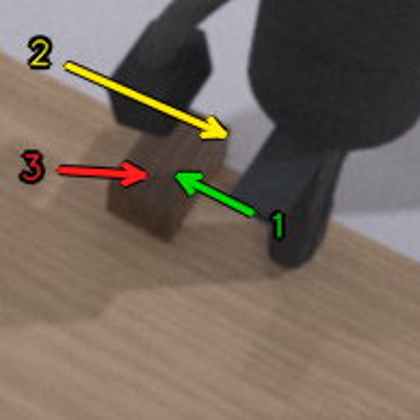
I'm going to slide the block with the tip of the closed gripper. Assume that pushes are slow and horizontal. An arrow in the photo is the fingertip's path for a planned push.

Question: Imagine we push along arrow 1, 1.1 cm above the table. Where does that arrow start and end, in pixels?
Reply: From (250, 212) to (179, 176)

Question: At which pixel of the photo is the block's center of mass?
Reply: (168, 169)

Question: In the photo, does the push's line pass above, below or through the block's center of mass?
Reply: Through it

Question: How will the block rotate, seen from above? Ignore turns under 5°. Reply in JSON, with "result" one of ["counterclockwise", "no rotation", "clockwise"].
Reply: {"result": "no rotation"}
